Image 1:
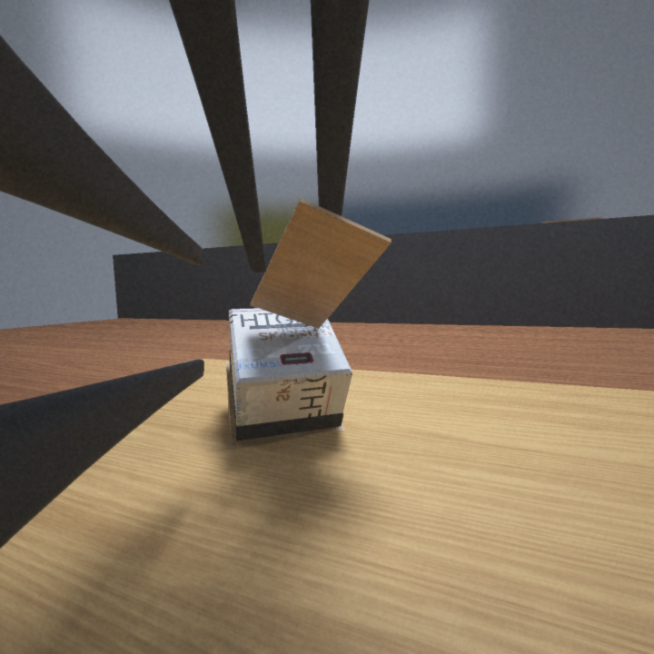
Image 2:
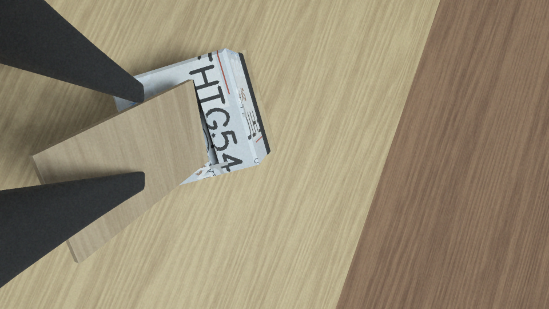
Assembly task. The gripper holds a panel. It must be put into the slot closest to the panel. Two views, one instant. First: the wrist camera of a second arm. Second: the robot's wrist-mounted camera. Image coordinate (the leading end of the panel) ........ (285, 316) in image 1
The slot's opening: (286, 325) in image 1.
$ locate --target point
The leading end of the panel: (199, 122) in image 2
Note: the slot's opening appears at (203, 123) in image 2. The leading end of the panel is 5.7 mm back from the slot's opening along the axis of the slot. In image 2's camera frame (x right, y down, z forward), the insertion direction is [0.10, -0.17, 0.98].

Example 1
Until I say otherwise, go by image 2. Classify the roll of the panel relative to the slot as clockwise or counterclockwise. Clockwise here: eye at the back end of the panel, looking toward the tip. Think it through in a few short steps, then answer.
Across its tip, its midline runs from (190, 79) to (206, 160)
Matched to the slot, that would run from (181, 80) to (215, 160)
So it's rolled about 15° clockwise
Final answer: Clockwise
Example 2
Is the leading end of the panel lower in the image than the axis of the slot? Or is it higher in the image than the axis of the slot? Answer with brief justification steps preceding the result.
Tip at (199, 122), slot at (203, 123)
Gap along the axis ≈ 5.7 mm
Pushed straight in, it lands at (203, 120)
Its miss has a component of 2.1 px up in the image
Scale that way ≈ 2.39 px/mm
Offset = 2.1 / 2.39 = 0.9 mm
Final answer: Higher
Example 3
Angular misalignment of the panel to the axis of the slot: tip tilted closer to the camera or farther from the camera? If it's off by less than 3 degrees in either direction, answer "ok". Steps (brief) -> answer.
If it were straight, the panel would be seen about 18° from end-on
It's seen about 44° from end-on
Its back end leans 44 - 18 = 26° farther from the camera, so its tip points closer to the camera
Final answer: Closer
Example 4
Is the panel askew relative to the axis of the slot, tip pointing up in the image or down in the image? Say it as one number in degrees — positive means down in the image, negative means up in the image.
-10
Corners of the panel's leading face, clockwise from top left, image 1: (250, 302), (319, 325), (318, 329), (249, 305)
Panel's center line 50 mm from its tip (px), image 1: (328, 250)
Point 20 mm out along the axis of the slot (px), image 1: (289, 291)
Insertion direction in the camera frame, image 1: [-0.14, 0.80, 0.58]
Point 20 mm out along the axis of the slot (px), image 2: (187, 128)
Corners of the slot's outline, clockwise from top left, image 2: (186, 81), (193, 79), (219, 163), (212, 165)
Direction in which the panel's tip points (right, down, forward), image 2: [0.43, -0.44, 0.78]
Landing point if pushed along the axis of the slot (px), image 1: (284, 325)
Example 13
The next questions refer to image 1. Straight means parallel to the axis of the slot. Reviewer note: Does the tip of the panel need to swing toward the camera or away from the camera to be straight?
The tip needs to swing 22° toward the camera.
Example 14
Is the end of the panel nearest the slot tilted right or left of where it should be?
left
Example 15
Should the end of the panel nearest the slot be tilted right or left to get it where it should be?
right
